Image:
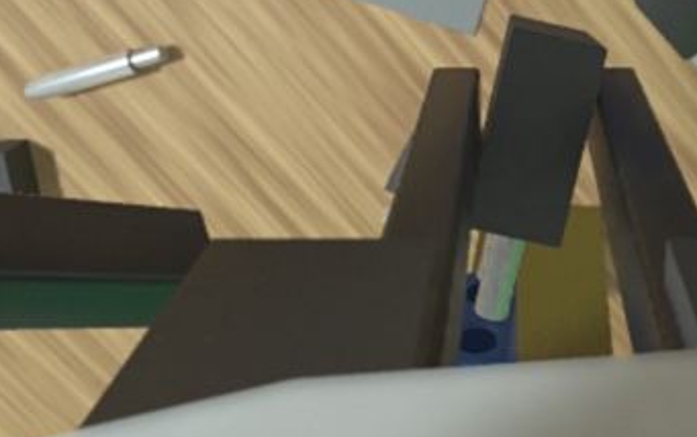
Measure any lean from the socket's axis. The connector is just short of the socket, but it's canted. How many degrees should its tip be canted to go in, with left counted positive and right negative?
-14°
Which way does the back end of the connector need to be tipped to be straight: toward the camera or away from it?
The back end needs to be tipped toward the camera.
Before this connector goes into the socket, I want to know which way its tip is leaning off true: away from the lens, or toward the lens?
Toward the lens
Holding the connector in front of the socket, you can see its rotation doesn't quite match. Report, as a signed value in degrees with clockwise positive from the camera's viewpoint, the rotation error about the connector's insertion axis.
-3 degrees
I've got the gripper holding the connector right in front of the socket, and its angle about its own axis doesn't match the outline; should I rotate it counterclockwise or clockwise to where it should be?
Rotate it 3° clockwise.
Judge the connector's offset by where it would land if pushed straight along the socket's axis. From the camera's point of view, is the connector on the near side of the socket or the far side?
The near side.
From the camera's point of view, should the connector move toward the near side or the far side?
Toward the far side.
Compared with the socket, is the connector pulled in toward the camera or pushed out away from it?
Pulled in
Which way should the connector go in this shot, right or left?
It should go left.
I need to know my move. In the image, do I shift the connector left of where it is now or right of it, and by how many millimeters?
Left of it, 1.7 mm
